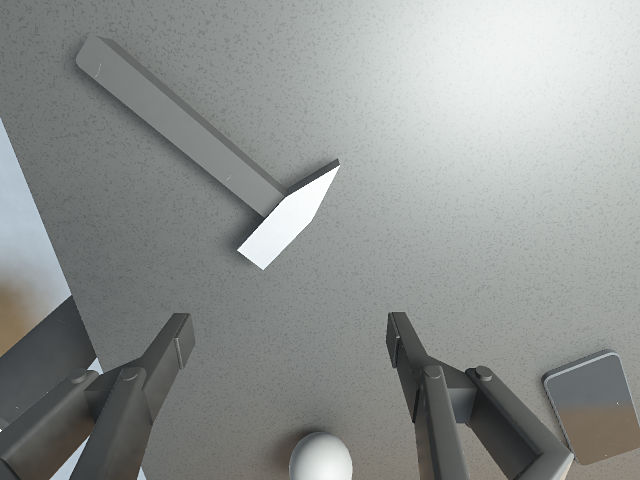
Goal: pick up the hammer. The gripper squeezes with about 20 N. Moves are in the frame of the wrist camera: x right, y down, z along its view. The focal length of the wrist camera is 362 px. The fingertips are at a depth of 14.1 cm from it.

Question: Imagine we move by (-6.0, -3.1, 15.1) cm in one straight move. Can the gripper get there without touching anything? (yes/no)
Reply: no
